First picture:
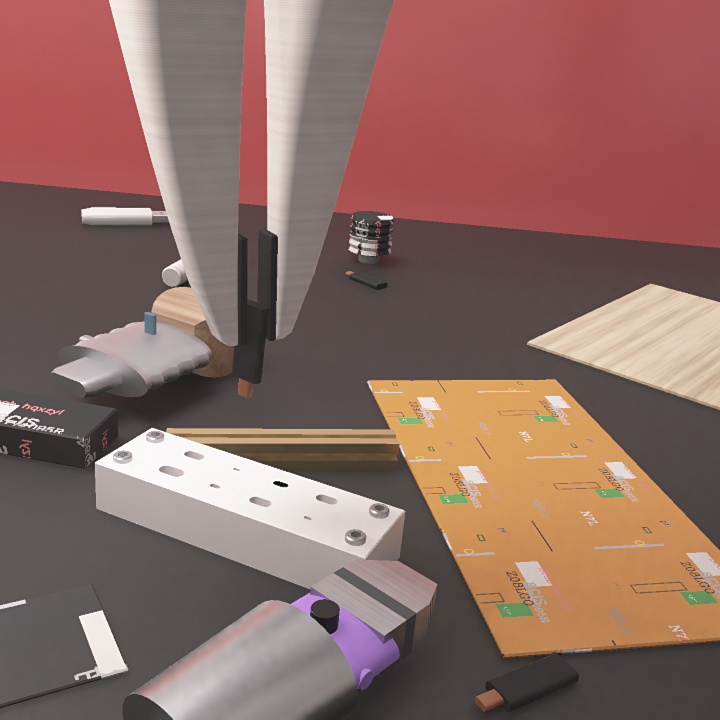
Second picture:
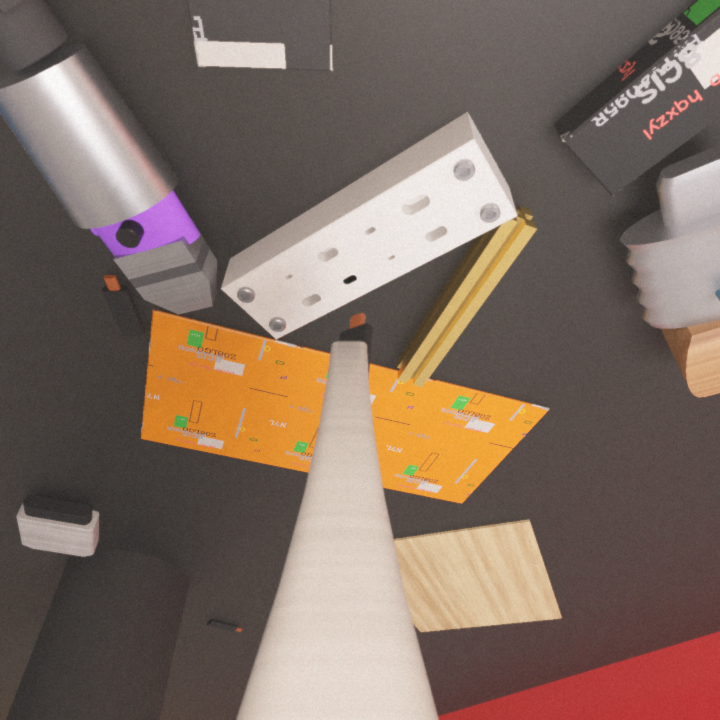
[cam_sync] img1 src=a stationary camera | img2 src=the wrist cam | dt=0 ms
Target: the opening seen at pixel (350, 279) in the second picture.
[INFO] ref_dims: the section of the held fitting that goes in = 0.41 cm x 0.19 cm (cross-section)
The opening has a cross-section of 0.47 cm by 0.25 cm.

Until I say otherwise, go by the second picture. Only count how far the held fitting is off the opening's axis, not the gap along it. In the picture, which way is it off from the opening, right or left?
right

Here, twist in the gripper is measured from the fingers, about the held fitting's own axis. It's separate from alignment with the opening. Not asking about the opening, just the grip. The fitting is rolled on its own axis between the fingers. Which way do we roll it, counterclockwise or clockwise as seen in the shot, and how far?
Clockwise, 30.6°

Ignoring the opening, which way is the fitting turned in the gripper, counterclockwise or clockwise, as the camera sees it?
It's turned counterclockwise in the gripper.

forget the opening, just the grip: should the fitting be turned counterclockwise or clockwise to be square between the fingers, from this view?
clockwise

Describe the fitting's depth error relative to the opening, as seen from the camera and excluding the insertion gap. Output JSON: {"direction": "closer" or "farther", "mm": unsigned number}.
{"direction": "closer", "mm": 10.7}

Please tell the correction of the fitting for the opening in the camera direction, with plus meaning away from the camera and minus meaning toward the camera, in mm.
+10.7 mm

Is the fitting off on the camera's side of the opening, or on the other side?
the camera's side
